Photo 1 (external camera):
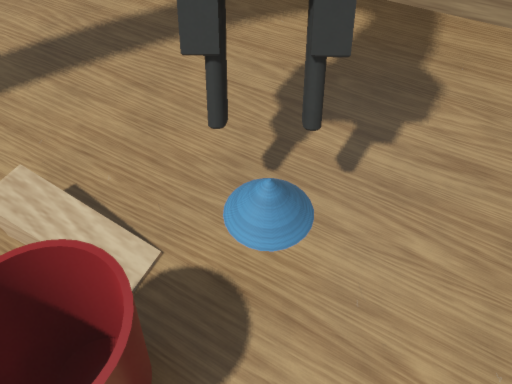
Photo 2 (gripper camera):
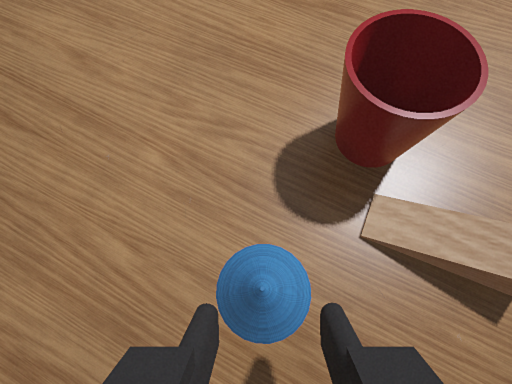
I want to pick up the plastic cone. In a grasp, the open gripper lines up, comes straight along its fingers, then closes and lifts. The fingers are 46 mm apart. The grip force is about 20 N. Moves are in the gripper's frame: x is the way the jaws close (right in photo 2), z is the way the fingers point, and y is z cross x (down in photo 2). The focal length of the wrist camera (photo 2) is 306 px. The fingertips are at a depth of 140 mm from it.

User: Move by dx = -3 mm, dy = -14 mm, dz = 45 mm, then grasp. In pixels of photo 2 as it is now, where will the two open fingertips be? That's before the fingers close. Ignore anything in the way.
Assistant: (224, 265) and (301, 264)

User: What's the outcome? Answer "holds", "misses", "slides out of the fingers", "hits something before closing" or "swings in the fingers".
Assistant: slides out of the fingers

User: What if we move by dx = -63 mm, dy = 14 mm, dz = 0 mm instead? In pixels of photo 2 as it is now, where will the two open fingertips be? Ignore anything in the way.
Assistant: (87, 355) and (183, 355)

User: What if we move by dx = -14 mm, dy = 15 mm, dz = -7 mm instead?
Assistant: (186, 367) and (290, 367)

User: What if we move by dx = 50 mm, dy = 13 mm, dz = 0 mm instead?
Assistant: (327, 354) and (429, 354)
